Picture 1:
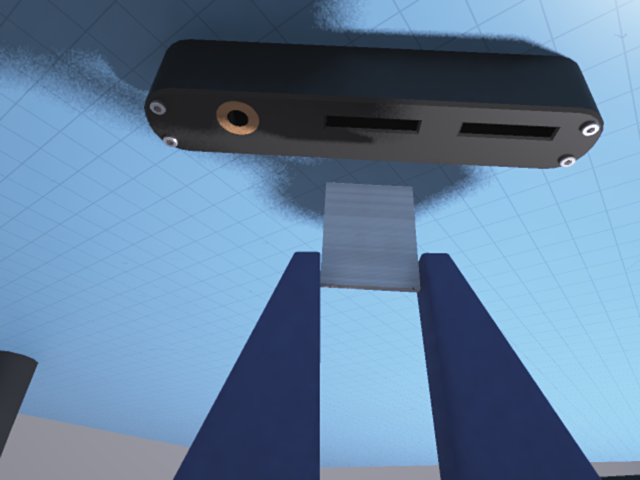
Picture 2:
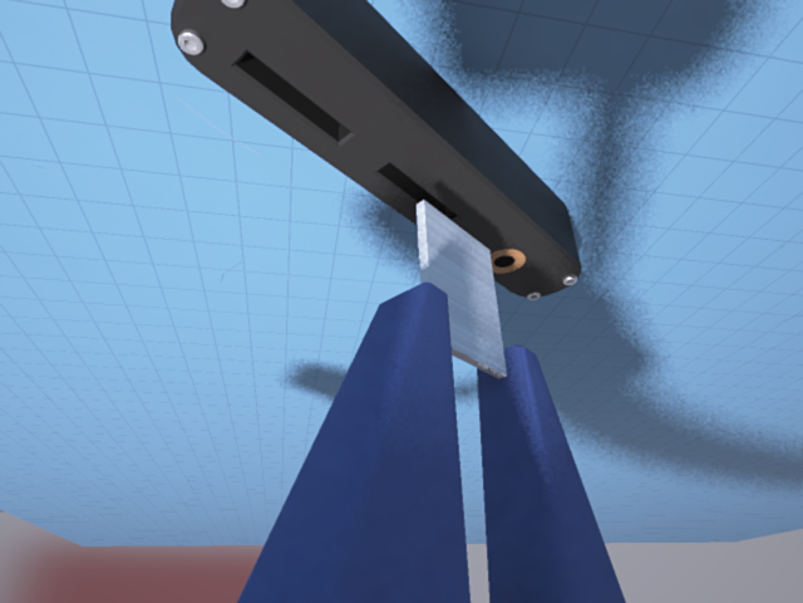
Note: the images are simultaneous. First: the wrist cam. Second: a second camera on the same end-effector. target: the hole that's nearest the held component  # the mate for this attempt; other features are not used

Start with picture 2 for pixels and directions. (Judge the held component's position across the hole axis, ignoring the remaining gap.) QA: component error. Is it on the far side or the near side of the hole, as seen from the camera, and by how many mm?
Near side, 5 mm

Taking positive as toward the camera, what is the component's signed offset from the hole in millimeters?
+5 mm

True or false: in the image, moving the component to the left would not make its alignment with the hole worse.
True

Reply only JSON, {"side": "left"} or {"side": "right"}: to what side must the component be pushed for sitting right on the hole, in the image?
{"side": "left"}
